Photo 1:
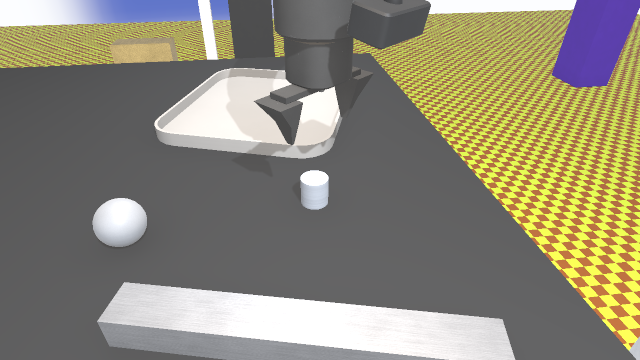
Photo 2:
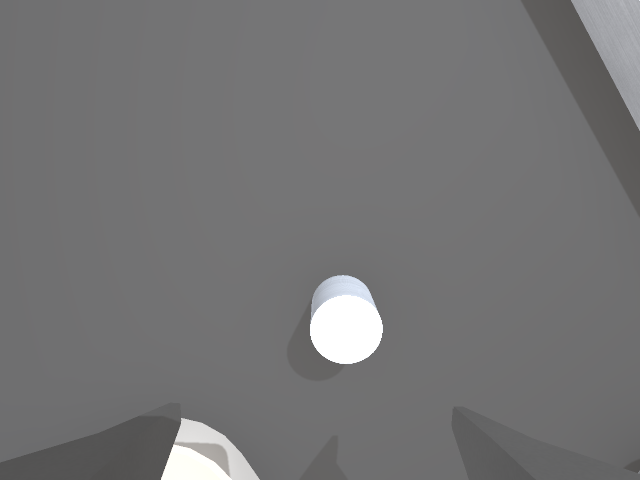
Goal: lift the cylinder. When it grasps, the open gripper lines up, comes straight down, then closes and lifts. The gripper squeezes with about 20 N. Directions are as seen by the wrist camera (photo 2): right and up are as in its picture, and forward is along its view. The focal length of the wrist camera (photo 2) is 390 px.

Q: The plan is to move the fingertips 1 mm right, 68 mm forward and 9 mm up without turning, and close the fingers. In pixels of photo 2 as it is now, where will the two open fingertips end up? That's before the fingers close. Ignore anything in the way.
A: (237, 324) and (402, 327)

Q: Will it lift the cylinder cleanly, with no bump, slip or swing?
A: Yes.

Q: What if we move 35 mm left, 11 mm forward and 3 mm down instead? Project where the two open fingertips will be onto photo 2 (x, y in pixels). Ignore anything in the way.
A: (75, 407) and (320, 410)

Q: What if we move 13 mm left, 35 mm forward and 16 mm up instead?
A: (178, 325) and (381, 328)

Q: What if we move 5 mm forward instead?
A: (187, 404) and (446, 408)

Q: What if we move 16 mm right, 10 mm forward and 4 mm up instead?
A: (247, 384) and (495, 388)

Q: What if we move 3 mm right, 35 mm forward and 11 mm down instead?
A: (224, 399) and (427, 401)

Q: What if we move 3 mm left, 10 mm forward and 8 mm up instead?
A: (182, 370) and (429, 373)
